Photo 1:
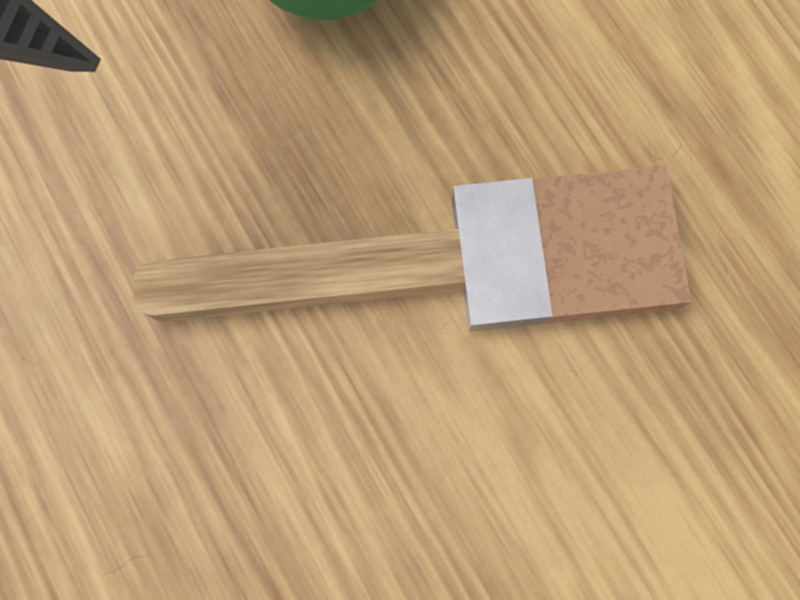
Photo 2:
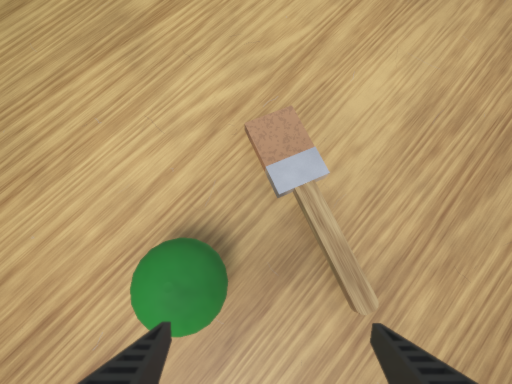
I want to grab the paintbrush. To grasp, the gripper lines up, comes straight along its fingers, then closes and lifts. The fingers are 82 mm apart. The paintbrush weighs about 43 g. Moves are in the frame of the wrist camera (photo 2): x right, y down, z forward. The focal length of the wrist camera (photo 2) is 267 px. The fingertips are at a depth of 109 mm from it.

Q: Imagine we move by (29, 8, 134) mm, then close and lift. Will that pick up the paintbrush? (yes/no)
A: no
